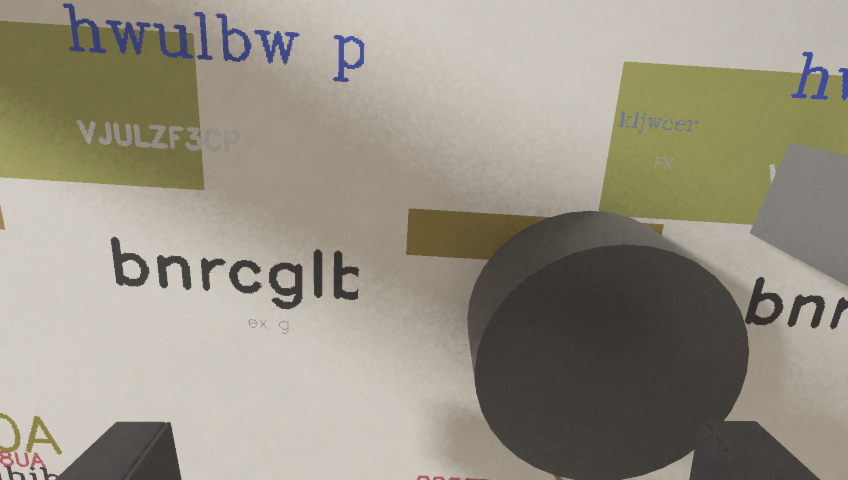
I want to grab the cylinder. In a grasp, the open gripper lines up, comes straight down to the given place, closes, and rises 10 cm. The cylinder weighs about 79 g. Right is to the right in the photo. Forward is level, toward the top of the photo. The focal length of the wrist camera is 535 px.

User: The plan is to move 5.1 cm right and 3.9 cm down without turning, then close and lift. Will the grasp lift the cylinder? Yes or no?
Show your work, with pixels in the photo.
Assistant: Open fingertips: (443, 360) and (821, 359)
Their height above the table: 1.7 cm
Way in: clear.
The fingers overlap it by 1.1 cm from their tips.
Width at the pads: 6.3 cm
Once gripped, the pads press on it head-on.
Weight: about 79 g
Center of mass: (593, 343), 0.3 cm horizontally from the middle of where it's gripped
The pads can hold that.
Answer: Yes

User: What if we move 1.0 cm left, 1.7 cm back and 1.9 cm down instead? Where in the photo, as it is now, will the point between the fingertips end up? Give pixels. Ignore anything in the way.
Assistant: (391, 464)

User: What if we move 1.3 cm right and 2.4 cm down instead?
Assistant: (491, 391)
